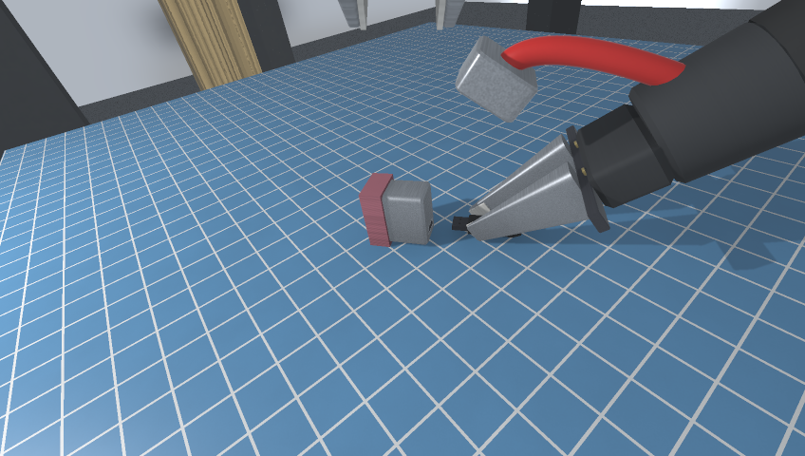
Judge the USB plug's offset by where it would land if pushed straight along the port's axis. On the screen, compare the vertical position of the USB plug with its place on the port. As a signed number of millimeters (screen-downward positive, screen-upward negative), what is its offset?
-3.9 mm
